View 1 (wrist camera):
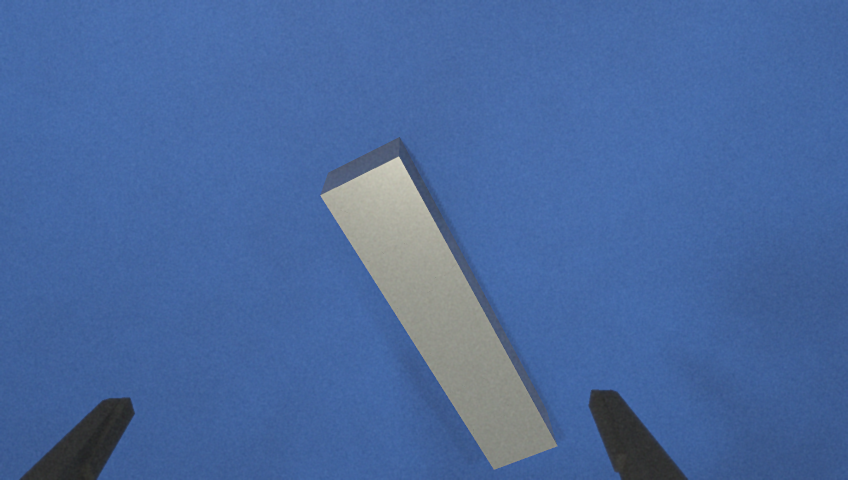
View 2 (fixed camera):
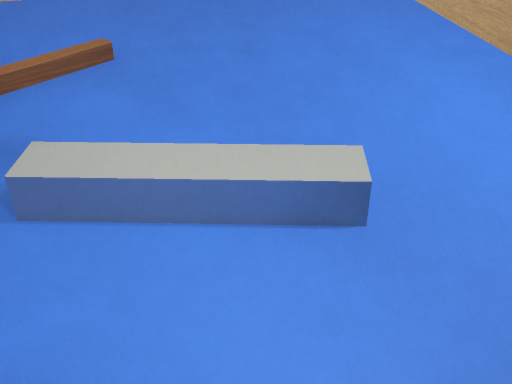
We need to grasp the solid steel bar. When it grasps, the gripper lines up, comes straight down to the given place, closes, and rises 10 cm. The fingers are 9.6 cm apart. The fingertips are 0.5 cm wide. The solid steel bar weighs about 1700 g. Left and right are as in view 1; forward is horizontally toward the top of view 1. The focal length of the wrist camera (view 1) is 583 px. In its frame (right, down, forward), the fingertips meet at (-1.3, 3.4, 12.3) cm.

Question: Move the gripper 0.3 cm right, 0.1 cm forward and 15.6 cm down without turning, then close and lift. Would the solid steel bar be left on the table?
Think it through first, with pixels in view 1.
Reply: Open fingertips: (285, 158) and (499, 157)
Their height above the table: 1.7 cm
Way in: clear.
The fingers overlap it by 1.2 cm from their tips.
They meet a corner or a slope.
That's too steep for friction to hold.
Answer: Yes.
